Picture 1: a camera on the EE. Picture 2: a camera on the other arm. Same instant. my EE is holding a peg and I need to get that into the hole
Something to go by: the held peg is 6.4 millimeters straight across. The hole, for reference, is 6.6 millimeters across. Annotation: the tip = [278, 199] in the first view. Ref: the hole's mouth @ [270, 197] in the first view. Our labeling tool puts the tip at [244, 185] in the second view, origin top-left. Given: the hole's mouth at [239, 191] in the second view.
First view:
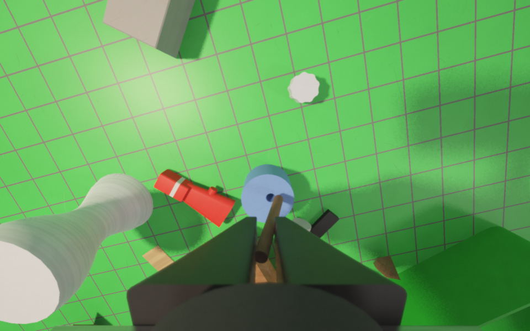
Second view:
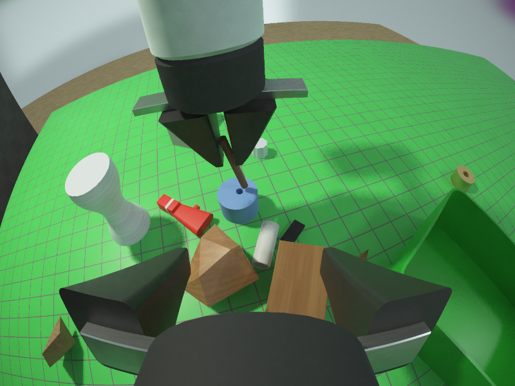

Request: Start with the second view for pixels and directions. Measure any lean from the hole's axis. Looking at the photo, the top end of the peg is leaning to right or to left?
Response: left
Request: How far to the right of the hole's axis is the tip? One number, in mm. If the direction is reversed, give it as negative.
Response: 5.4
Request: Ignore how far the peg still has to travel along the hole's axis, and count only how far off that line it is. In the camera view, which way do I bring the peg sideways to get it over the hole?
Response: To the left
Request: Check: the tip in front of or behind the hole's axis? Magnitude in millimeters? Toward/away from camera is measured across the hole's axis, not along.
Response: behind, 0.9 mm
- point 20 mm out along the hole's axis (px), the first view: [271, 211]
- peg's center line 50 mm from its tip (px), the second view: [225, 146]
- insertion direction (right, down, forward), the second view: [0.06, 0.59, 0.80]
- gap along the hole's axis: 5.1 mm
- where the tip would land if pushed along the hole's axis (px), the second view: [245, 189]
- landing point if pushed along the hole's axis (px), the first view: [278, 195]
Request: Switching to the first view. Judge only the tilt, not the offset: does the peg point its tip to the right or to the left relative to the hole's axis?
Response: right
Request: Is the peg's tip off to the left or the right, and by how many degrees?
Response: The right, 11°
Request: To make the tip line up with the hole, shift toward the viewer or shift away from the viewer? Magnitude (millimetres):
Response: away, 1.0 mm
